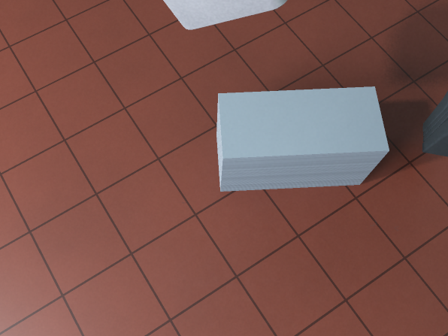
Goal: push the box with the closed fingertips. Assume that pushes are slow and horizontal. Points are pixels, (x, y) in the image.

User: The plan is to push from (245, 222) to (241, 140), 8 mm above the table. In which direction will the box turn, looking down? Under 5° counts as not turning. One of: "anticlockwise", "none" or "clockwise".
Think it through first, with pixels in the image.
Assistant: In the image, it goes mostly up.
The center of mass is at (293, 141). Projected to the push's height, it's at (289, 151).
The push's line passes left of the center of mass.
Pushing up, left of the center of mass, turns it clockwise.
Answer: clockwise
